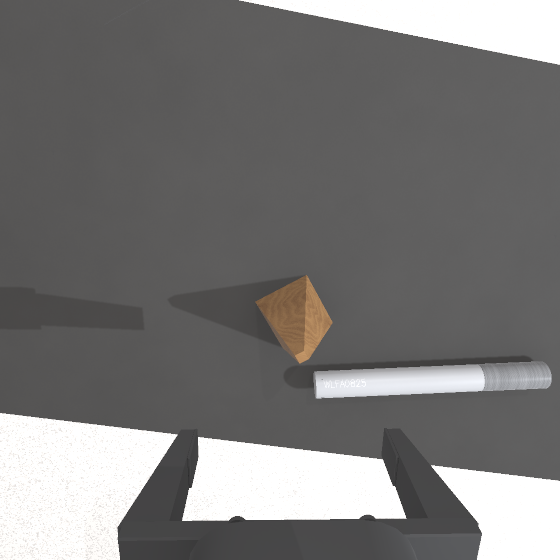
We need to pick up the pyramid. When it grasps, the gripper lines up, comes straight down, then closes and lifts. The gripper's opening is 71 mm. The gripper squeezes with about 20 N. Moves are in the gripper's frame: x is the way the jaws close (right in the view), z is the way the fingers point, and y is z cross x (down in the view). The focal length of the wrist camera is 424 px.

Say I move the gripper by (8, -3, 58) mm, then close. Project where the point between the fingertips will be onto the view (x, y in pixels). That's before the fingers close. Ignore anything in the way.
(301, 363)

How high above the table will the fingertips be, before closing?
39 mm

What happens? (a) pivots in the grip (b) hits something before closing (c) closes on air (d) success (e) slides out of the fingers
e

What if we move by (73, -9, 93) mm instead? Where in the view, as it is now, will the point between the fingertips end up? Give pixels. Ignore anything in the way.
(405, 324)

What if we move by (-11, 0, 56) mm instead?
(263, 369)
